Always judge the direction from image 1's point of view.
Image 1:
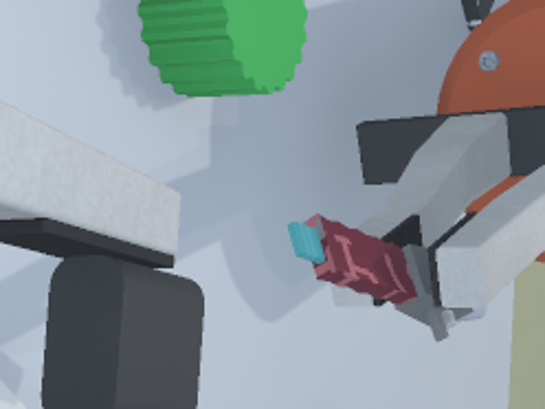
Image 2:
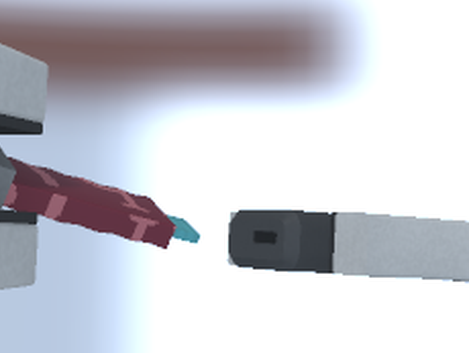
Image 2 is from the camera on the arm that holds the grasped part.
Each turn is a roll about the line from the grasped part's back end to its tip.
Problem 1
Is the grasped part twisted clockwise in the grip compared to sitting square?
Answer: no

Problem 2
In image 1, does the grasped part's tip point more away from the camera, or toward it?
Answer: toward

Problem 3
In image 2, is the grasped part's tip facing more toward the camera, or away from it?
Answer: away
